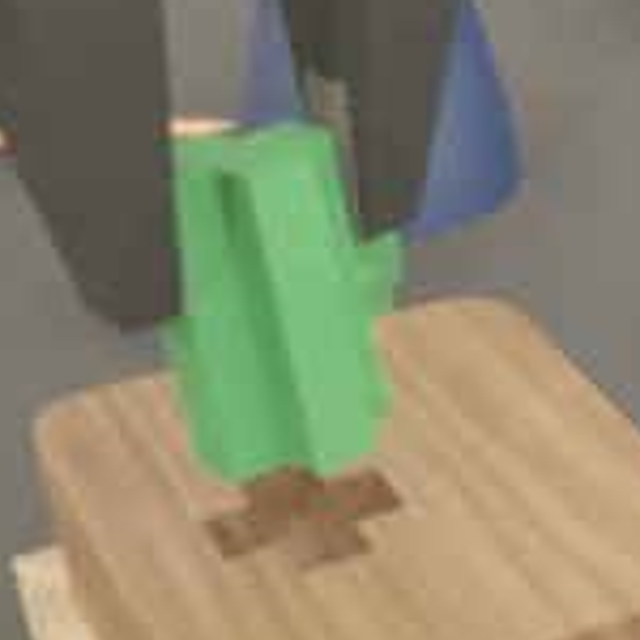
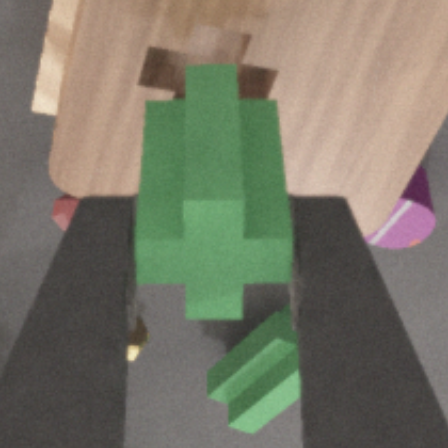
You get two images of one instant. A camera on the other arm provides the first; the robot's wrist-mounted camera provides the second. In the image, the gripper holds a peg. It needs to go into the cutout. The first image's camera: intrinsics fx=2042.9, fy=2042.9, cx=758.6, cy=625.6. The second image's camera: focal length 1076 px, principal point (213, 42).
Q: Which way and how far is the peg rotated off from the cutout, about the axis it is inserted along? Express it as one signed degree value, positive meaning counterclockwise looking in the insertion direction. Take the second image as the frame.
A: +14°

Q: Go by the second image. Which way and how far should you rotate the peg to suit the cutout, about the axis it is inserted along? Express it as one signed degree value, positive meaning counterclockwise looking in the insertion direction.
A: -14°

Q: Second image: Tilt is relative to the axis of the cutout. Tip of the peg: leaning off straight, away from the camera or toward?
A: Away

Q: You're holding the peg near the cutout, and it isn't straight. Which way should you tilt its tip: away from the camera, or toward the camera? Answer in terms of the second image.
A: toward

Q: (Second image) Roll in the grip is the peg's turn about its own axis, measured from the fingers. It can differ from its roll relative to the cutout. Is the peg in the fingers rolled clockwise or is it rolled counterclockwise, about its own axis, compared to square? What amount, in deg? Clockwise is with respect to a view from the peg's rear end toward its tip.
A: 0 degrees
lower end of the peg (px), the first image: (297, 441)
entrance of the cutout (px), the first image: (302, 513)
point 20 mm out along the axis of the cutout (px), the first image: (278, 347)
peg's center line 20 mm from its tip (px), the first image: (251, 256)
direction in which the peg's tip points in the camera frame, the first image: [0.11, 0.87, 0.49]
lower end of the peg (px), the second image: (211, 119)
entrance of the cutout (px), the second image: (207, 77)
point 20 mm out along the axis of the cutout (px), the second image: (207, 178)
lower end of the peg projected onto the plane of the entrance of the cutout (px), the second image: (211, 78)
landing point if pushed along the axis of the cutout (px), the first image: (307, 511)
